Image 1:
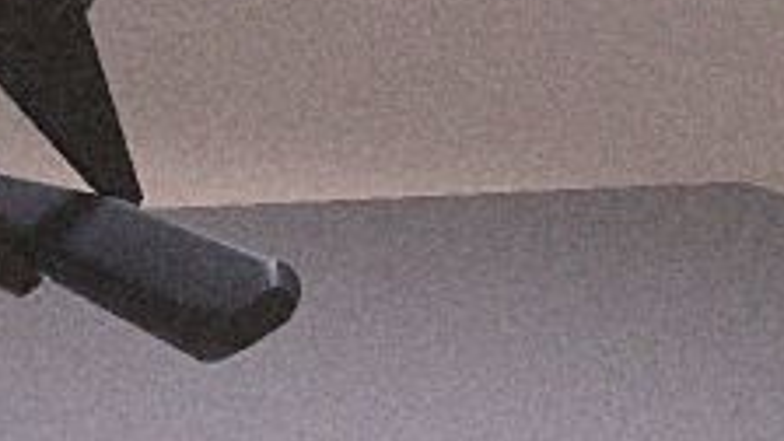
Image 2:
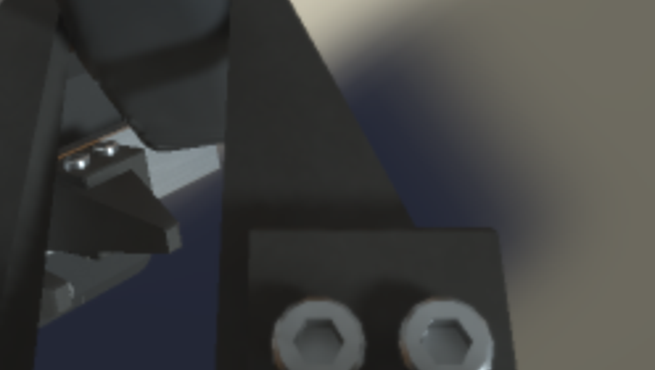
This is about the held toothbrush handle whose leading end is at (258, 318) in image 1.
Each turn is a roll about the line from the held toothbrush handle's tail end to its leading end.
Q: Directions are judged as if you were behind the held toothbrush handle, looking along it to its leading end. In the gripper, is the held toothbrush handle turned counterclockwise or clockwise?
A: Counterclockwise
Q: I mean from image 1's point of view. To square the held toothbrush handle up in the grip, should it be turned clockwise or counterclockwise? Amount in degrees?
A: Counterclockwise, 8°
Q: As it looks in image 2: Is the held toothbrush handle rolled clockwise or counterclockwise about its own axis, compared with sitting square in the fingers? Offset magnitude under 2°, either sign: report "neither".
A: Counterclockwise
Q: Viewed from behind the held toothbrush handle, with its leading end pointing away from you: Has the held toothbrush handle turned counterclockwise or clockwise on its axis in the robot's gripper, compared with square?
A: Counterclockwise
